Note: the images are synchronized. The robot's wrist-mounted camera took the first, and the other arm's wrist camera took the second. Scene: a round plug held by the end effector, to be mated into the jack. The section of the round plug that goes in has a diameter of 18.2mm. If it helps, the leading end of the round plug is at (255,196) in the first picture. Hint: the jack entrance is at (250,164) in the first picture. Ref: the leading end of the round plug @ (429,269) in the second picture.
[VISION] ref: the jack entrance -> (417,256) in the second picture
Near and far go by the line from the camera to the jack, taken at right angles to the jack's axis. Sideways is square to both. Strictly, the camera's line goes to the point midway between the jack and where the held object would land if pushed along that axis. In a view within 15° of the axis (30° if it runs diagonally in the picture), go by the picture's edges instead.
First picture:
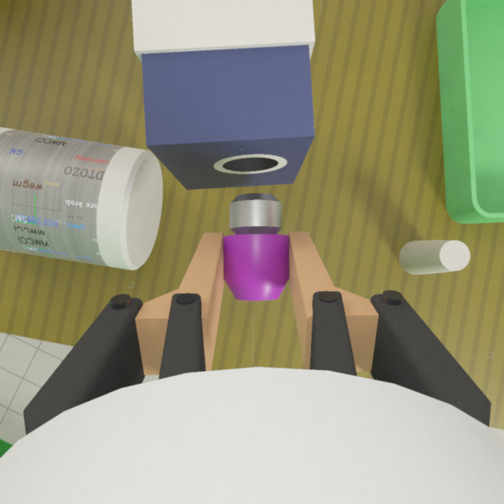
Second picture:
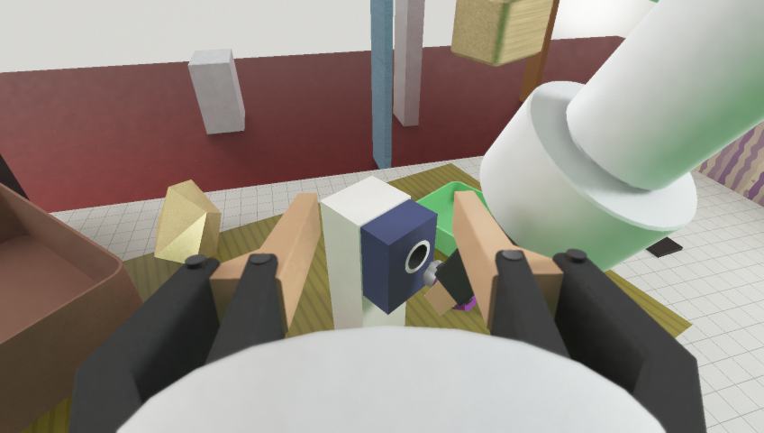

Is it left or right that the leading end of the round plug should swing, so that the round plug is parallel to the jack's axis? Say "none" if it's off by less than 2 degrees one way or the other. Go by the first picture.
Left

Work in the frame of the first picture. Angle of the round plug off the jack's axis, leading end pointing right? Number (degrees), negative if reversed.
2.6

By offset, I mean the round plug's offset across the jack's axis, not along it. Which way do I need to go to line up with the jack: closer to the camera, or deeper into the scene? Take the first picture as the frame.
Closer to the camera.

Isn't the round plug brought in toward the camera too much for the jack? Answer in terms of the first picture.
No

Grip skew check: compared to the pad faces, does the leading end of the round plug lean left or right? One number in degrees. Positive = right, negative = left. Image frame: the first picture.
0.0

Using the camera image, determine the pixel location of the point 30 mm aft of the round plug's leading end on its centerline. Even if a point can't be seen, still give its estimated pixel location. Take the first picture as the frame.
(256,282)

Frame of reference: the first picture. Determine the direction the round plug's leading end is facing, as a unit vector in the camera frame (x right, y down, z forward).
[-0.01, -1.00, 0.03]

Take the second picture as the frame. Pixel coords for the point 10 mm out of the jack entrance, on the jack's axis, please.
(429,264)

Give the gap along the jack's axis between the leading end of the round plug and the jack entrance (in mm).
10 mm

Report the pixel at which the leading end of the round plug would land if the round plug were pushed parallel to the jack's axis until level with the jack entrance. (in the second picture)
(418,262)

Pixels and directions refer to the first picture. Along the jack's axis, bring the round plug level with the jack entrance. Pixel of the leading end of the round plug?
(253,169)

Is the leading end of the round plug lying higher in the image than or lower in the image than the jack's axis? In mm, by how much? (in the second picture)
Lower, 3 mm

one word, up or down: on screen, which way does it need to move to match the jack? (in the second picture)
up
